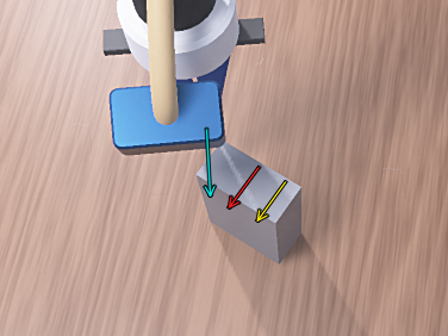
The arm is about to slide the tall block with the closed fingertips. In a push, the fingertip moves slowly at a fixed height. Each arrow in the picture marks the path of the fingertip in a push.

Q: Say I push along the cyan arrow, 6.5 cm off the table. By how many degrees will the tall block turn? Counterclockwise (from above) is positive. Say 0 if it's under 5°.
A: 21
